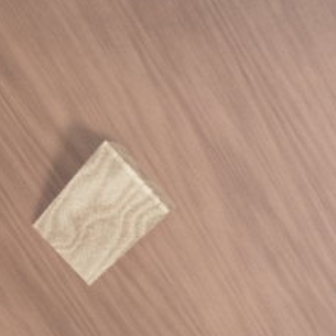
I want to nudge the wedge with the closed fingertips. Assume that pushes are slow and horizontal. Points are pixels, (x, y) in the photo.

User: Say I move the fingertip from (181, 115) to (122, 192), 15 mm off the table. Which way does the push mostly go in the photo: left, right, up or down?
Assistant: down

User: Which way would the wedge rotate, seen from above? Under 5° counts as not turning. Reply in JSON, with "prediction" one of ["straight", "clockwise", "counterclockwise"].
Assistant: {"prediction": "straight"}
